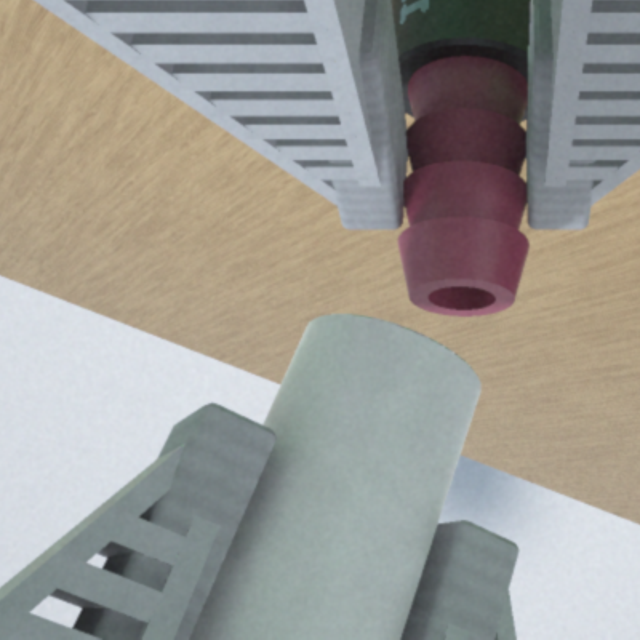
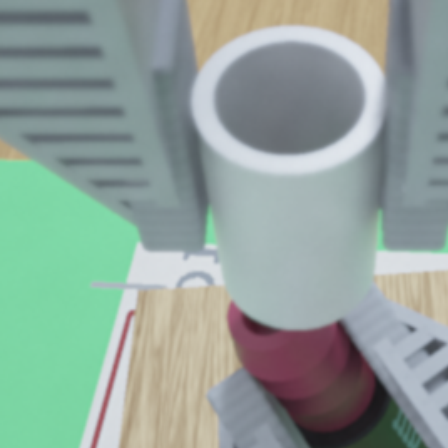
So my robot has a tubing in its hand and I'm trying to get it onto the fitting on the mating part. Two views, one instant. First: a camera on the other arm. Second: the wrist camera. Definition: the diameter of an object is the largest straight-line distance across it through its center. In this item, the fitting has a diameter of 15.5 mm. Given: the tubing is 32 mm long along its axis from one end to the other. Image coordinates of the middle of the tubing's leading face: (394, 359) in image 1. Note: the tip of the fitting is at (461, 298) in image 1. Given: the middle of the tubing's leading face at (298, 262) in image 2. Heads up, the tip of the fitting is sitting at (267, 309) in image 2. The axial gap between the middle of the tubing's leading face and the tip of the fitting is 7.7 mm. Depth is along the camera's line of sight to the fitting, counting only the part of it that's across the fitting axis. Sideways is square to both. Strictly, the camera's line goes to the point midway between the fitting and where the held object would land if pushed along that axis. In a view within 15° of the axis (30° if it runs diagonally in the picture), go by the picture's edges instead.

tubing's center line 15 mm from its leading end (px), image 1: (342, 493)
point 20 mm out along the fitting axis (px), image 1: (455, 479)
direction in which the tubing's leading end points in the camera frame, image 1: [0.29, -0.80, 0.53]
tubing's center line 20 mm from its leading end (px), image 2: (293, 168)
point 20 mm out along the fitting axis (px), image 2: (211, 239)
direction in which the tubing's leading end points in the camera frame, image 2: [0.00, 0.57, 0.82]
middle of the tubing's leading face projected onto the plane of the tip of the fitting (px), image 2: (316, 288)
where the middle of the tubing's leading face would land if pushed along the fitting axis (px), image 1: (398, 292)
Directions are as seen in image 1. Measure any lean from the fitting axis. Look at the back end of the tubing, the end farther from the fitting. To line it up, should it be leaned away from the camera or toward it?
Away
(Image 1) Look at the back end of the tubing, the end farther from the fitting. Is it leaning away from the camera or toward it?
Toward it
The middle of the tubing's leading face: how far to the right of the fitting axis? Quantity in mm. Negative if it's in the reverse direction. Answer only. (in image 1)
-7.2
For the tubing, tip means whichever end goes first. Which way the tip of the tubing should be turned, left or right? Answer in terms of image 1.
It should be turned to the left.
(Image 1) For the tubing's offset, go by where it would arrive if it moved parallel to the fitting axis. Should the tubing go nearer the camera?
No
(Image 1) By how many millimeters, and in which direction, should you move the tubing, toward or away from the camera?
1.0 mm away from the camera
